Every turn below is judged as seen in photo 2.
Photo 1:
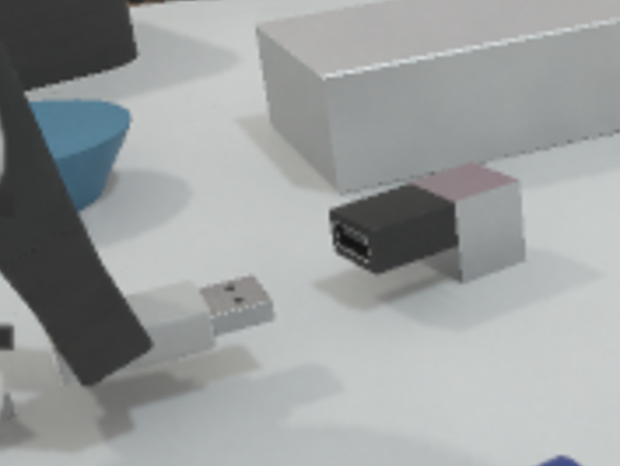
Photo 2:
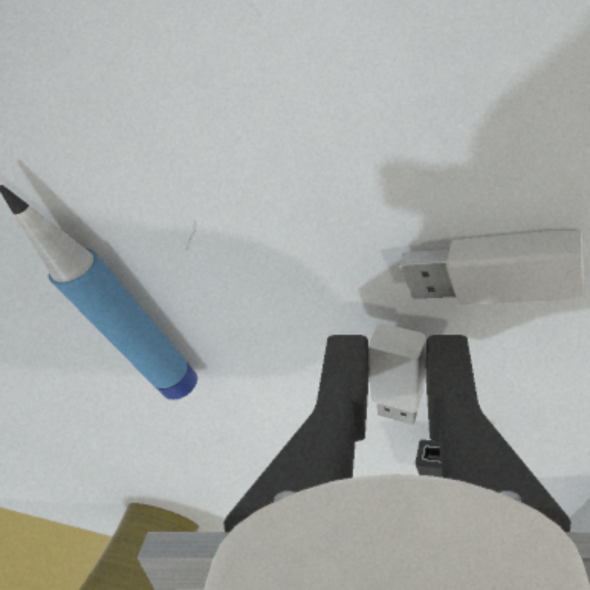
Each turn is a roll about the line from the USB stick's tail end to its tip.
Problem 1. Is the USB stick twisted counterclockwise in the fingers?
no
